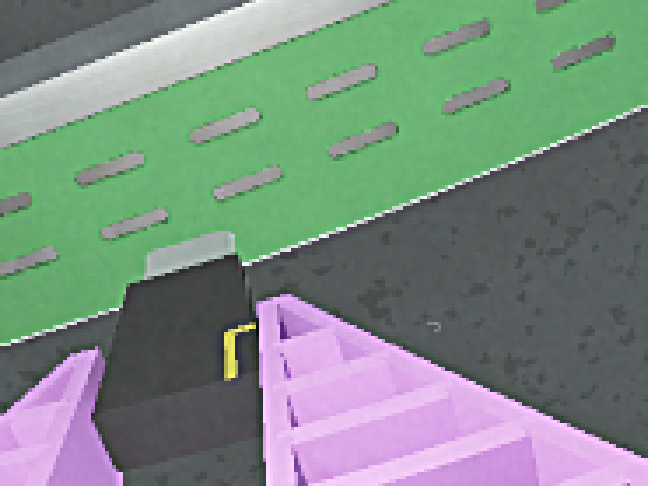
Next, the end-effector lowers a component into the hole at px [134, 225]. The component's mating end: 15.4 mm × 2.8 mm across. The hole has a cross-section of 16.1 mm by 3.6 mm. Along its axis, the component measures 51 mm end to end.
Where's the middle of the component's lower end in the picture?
[189, 247]
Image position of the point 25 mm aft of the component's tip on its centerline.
[189, 319]
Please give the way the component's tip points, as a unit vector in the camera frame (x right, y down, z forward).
[0.00, -0.22, 0.97]
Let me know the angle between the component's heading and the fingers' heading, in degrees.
0
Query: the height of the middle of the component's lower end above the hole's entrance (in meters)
0.0498
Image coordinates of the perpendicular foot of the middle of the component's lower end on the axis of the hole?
[119, 337]
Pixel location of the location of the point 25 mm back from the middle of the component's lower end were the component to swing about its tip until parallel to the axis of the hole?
[189, 319]
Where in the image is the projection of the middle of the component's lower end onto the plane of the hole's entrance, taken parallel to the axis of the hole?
[189, 151]
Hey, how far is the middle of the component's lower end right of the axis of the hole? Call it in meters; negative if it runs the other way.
0.0109
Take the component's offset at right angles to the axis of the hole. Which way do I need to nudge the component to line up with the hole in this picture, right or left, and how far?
Left, 10.9 mm
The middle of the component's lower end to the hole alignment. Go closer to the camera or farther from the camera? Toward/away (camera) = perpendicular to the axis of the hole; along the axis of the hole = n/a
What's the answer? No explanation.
farther
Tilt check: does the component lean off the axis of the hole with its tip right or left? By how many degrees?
0°
